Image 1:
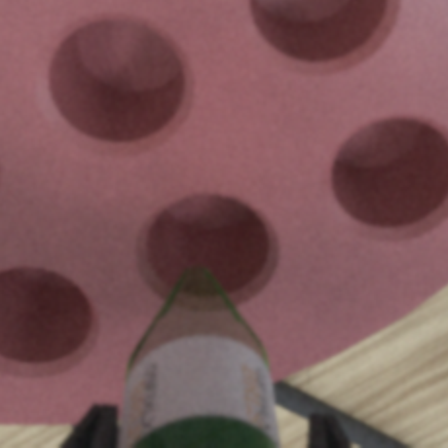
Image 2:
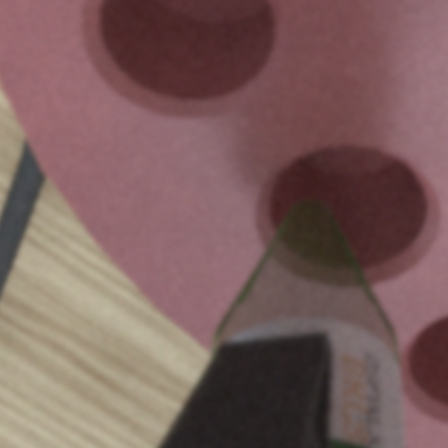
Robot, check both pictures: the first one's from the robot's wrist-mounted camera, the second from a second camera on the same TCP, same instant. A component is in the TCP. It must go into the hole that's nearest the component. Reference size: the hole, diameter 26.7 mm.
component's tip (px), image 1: (195, 277)
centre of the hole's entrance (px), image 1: (207, 253)
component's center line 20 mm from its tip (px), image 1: (197, 358)
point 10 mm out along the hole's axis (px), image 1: (206, 290)
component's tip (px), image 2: (310, 213)
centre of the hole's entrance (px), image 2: (348, 218)
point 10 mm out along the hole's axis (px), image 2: (347, 269)
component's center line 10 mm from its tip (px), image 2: (308, 266)
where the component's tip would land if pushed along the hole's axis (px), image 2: (310, 211)
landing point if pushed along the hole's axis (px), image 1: (196, 276)
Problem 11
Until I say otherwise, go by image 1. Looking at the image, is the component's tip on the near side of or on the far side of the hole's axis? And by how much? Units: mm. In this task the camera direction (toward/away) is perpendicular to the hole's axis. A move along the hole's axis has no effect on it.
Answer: 5.9 mm to the far side
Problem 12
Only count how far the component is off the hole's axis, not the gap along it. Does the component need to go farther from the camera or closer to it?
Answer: Closer to the camera, by 5.9 mm.
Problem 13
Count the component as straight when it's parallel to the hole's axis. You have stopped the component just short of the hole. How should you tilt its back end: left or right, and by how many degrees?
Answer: Left, 4°
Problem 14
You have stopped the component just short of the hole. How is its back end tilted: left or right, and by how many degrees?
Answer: Right, 4°
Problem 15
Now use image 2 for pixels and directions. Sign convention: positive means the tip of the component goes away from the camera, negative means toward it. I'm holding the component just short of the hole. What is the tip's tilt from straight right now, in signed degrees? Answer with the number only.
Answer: -4
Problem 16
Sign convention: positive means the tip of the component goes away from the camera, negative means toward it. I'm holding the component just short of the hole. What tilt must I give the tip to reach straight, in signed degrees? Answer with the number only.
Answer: 4
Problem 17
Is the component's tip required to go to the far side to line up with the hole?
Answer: yes
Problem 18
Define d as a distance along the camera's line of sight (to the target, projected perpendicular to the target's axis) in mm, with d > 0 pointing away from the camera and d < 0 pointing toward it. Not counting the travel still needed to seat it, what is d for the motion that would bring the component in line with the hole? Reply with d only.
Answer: 1.3
